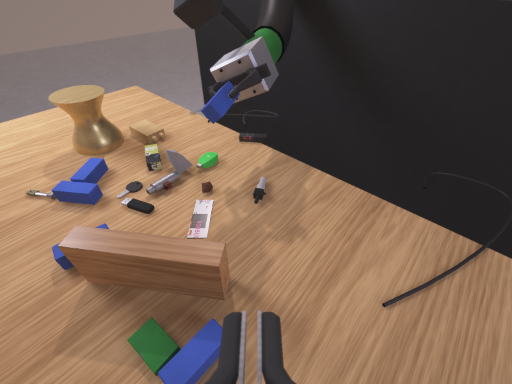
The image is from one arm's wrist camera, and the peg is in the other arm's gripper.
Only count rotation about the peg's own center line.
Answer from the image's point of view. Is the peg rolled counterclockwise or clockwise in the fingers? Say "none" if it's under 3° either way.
counterclockwise

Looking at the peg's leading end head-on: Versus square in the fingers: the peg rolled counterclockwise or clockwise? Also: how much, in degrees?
15° counterclockwise
